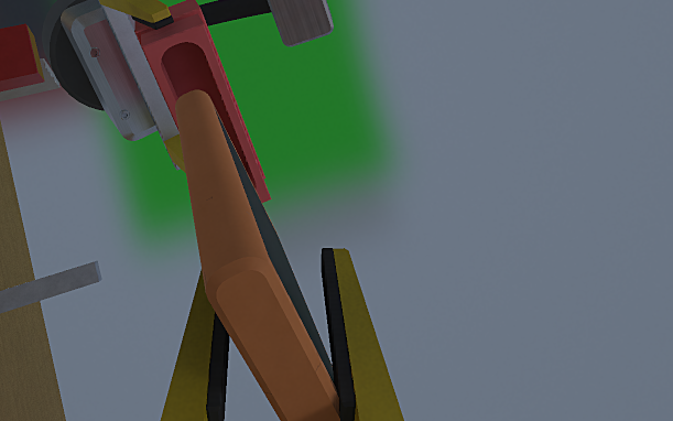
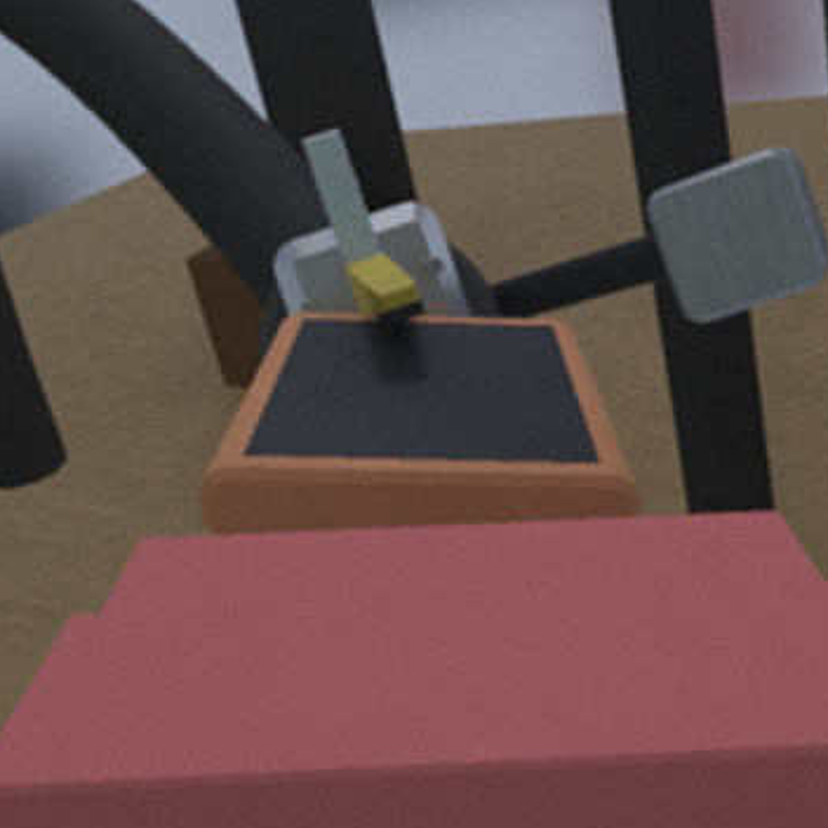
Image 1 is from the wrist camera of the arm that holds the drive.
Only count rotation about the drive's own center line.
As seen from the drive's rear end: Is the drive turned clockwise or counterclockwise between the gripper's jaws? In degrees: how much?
Counterclockwise, 21°
